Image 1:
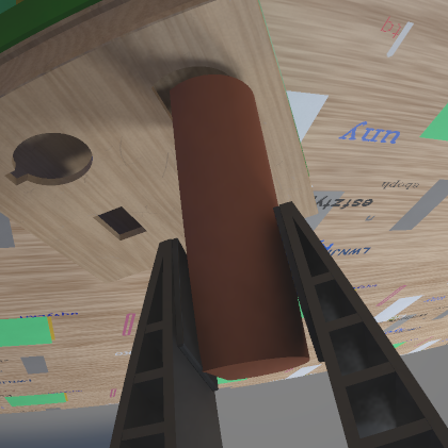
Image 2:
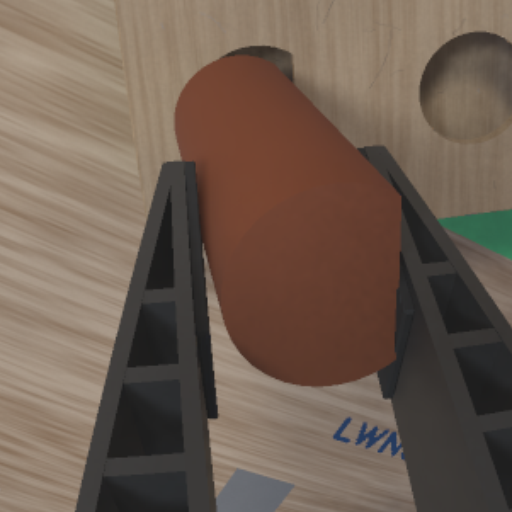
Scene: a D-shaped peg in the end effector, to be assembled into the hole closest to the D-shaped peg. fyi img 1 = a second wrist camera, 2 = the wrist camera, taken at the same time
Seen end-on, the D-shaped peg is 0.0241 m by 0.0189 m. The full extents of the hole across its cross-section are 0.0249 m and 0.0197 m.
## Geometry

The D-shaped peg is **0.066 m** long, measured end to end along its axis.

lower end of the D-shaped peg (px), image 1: [208, 107]
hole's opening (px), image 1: [192, 102]
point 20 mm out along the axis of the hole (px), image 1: [205, 161]
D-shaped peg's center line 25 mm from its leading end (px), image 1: [220, 191]
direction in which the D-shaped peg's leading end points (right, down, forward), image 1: [-0.16, -0.91, 0.38]
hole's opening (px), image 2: [258, 109]
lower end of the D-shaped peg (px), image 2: [239, 120]
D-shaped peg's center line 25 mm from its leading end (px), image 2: [264, 164]
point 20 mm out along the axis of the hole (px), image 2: [270, 148]
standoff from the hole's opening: 3.8 mm
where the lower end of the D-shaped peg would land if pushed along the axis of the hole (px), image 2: [238, 113]
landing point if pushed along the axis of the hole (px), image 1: [205, 97]
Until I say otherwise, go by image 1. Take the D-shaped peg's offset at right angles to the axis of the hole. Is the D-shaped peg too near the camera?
Yes
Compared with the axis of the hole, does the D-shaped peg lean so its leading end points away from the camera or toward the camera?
toward
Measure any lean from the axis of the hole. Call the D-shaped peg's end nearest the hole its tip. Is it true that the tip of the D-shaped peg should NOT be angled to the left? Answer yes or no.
no
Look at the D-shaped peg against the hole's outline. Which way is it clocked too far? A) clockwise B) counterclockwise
A
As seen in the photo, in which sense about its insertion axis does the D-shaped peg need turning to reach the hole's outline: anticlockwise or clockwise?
anticlockwise
